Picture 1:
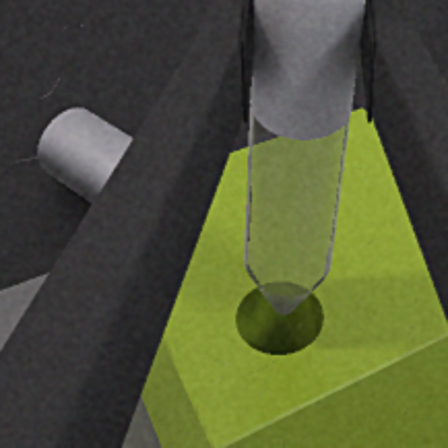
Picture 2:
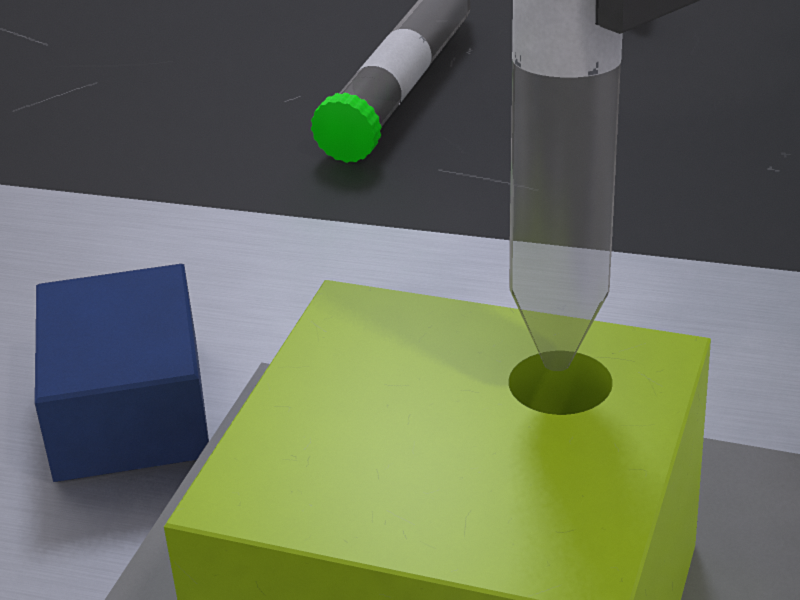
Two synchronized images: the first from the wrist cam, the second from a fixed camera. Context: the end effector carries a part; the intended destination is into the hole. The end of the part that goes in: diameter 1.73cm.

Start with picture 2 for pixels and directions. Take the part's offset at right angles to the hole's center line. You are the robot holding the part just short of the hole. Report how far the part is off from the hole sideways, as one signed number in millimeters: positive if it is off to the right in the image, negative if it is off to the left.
-0.7 mm

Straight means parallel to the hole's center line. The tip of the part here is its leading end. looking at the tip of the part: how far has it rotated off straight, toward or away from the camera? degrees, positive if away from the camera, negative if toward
-7°

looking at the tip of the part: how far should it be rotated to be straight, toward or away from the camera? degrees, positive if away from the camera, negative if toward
+7°
